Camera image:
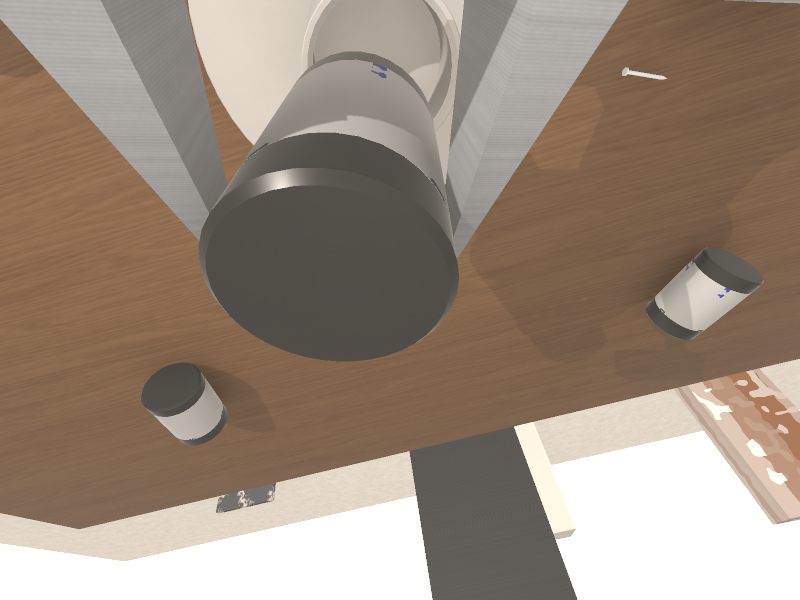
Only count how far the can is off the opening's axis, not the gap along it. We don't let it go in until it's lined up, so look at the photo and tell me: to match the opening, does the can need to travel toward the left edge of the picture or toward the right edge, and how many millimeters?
Toward the right edge, 14.3 mm
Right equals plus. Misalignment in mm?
-14.3 mm
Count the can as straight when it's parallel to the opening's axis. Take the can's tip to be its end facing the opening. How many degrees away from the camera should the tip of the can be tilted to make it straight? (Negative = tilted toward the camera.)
-2°
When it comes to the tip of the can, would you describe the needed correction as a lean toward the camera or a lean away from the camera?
Toward
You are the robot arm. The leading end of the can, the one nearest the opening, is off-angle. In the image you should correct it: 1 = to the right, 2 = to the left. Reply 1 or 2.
2
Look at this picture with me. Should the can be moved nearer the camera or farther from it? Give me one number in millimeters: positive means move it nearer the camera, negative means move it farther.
+9.5 mm
